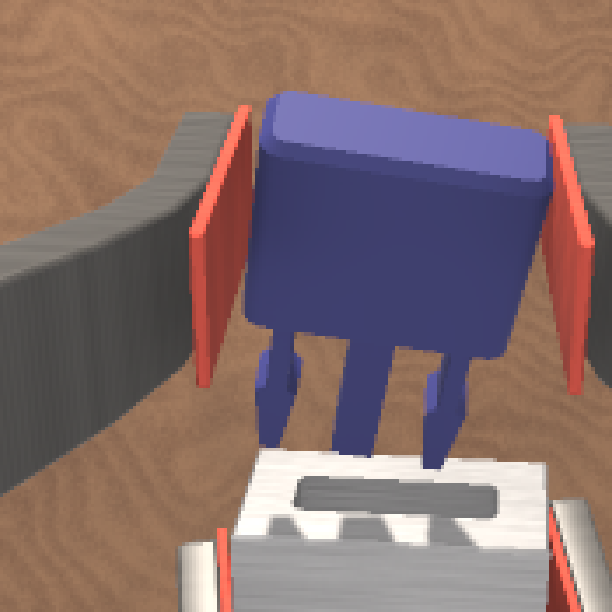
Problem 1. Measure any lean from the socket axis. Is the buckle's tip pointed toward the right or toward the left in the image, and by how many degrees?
Toward the left, 7.2°
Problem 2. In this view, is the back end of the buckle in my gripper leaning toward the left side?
No
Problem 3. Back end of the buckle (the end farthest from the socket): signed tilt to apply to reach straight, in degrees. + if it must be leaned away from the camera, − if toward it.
20.3°
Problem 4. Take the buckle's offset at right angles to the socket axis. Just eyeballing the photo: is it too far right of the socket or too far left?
It's too far left.
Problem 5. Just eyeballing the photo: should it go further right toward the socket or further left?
It should go further right.
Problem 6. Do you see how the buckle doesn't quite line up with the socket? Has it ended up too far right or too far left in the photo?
It's ended up too far left.
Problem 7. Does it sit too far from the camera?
No.
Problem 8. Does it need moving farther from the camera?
Yes.
